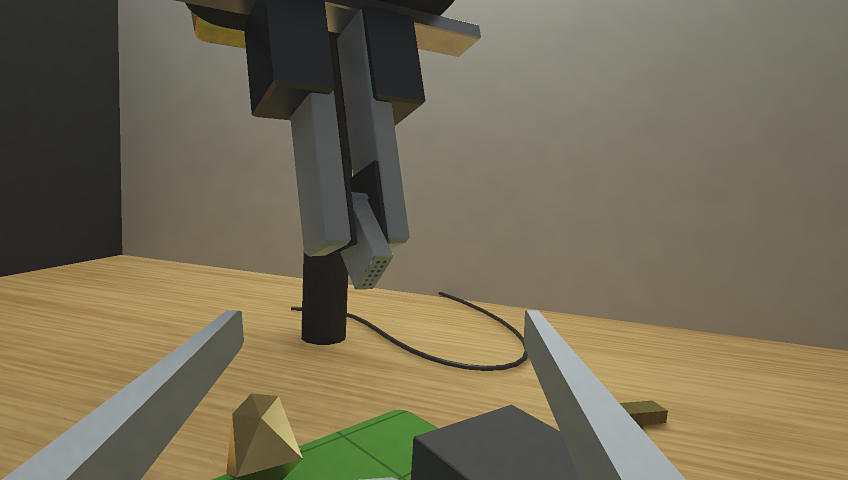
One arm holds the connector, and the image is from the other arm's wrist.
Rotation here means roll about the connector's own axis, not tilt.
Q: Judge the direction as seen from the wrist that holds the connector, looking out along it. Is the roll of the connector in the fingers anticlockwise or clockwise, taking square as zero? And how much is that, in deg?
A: 4.8° anticlockwise
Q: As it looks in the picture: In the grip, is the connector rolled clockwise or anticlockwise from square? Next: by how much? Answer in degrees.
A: 4.8° clockwise
